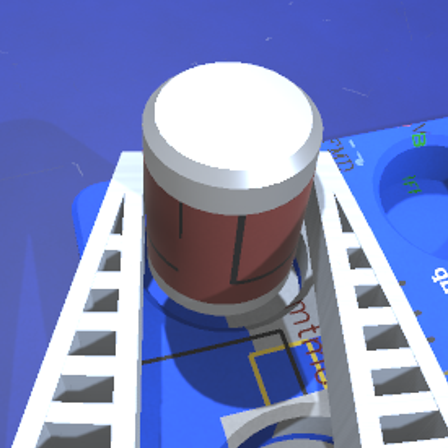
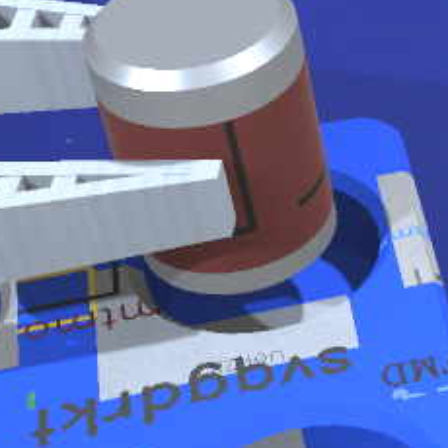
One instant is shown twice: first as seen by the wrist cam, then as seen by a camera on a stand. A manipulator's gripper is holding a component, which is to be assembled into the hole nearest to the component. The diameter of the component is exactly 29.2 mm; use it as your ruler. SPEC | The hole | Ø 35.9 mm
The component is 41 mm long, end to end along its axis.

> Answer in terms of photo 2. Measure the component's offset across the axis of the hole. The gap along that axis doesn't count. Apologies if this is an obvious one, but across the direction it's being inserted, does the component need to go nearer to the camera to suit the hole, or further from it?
nearer

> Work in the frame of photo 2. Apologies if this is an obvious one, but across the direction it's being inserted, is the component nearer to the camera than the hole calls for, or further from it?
further

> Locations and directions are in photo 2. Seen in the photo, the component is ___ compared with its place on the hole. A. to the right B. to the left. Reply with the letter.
B

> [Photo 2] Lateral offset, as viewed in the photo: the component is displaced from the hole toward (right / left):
Left
